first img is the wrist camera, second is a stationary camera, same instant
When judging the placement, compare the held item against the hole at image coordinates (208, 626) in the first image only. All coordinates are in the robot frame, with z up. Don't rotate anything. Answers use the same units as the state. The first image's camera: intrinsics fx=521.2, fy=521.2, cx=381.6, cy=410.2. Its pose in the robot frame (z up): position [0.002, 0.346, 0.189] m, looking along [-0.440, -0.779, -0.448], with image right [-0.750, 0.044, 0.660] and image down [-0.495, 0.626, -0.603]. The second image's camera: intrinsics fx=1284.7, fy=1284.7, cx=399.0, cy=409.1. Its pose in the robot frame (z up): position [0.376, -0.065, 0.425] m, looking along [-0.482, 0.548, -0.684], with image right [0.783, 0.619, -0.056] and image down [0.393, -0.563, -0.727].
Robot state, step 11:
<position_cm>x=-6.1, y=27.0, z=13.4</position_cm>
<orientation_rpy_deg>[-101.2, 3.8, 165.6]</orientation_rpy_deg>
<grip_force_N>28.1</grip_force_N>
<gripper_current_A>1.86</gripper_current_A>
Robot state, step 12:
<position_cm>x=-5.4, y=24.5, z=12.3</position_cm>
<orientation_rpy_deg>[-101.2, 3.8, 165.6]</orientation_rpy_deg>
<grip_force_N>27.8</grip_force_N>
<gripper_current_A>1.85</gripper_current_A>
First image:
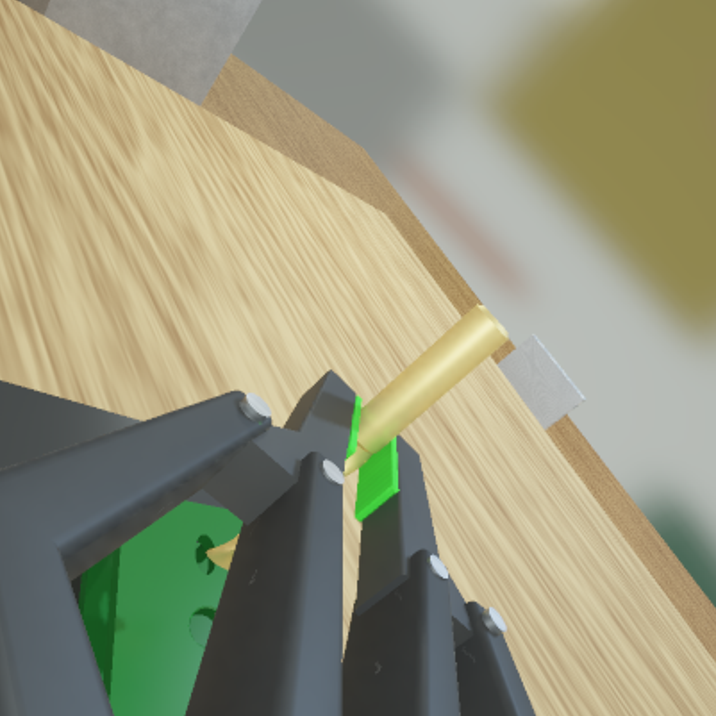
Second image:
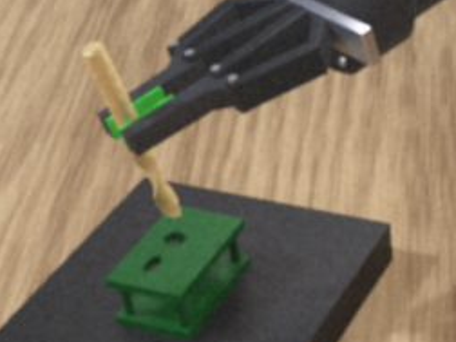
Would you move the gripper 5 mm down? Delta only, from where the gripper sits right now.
x=0.0, y=0.0, z=-0.5

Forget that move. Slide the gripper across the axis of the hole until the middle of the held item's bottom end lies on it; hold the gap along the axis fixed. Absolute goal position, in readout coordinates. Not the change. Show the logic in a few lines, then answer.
Now at x=-5.4, y=24.5, z=12.3
Move by x=-1.0, y=0.6, z=0.0
x: -5.4 - 1.0 = -6.4
y: 24.5 + 0.6 = 25.1
z: 12.3 + 0.0 = 12.3
Final answer: x=-6.4, y=25.1, z=12.3
